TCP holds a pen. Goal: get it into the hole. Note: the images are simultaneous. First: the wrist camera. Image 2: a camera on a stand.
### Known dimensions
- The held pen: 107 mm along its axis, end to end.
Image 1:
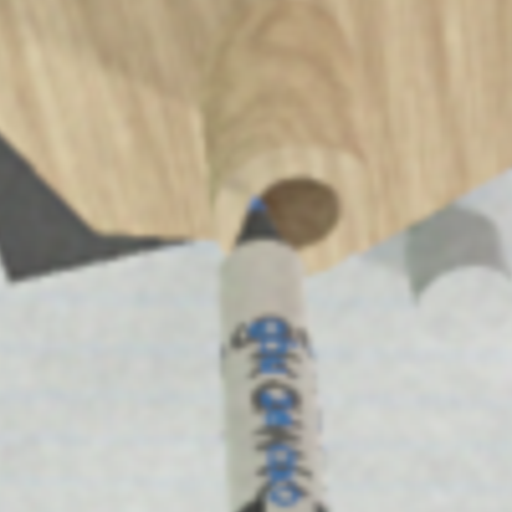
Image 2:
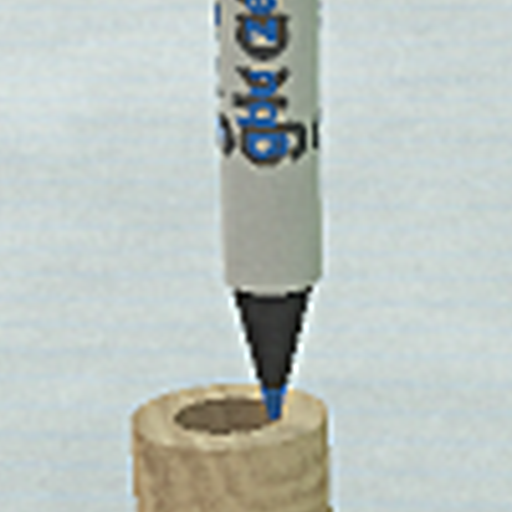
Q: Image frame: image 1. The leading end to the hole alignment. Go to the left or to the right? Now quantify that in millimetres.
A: right, 4 mm

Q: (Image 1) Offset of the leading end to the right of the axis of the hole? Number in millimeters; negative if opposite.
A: -4

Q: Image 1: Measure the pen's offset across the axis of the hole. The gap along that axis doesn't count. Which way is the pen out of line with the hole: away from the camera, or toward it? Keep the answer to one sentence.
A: It is out of line toward the camera.

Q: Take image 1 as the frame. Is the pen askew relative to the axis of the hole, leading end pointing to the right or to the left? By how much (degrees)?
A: right, 1.4 degrees

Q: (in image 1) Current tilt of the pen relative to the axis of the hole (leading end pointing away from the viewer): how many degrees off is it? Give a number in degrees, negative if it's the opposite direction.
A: 4.9

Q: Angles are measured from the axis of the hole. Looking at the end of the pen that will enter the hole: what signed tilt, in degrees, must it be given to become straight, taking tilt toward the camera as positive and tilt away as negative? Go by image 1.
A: 4.9°
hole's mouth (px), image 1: [294, 214]
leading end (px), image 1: [255, 199]
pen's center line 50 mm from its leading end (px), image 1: [276, 487]
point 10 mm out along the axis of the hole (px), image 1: [302, 269]
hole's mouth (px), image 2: [228, 415]
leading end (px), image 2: [274, 418]
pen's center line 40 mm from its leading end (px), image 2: [267, 38]
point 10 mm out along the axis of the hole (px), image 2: [223, 321]
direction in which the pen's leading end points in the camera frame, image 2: [0.03, 0.88, 0.48]
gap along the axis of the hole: 1 mm
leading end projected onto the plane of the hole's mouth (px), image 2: [274, 425]
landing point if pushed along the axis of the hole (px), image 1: [254, 195]

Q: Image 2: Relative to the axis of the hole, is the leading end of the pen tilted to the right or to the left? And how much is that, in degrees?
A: left, 1.6 degrees

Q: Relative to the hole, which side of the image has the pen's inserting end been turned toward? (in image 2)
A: Left
